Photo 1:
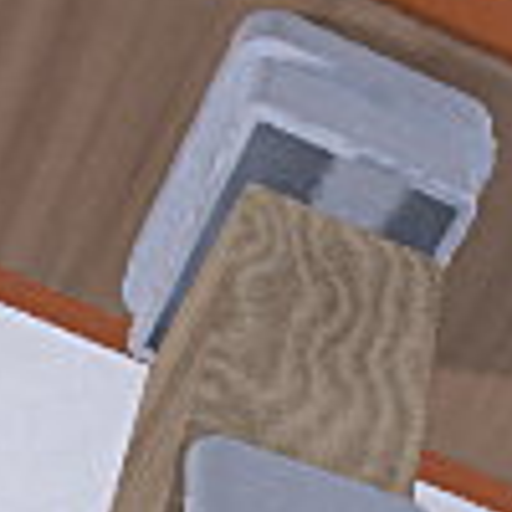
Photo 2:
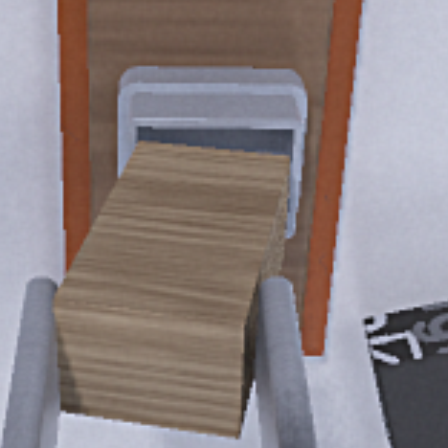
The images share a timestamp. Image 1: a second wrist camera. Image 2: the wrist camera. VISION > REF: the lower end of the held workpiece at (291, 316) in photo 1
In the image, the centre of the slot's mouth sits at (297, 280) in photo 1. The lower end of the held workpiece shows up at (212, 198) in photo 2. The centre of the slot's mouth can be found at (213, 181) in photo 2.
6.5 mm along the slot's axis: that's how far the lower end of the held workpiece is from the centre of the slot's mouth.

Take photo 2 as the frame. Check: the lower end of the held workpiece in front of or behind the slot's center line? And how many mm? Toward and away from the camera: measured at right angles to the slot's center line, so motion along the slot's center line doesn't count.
in front, 0.1 mm
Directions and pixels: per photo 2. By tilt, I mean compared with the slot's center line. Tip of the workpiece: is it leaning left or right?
Right.
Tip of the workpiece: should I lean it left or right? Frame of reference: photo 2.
Left.
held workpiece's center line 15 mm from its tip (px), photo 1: (268, 423)
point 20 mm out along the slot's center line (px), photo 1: (285, 385)
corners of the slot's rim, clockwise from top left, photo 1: (258, 118), (460, 209), (333, 428), (143, 347)
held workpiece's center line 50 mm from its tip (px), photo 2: (147, 369)
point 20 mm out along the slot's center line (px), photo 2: (218, 237)
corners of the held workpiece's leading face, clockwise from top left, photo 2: (139, 140), (290, 156), (284, 254), (140, 237)
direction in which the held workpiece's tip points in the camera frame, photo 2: [0.22, -0.48, 0.85]
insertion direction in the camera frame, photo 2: [0.00, -0.49, 0.87]
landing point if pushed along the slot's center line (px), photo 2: (210, 181)
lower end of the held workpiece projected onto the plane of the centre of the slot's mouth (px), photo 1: (295, 283)
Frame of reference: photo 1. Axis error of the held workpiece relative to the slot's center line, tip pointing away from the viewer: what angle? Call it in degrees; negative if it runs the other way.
-12.4
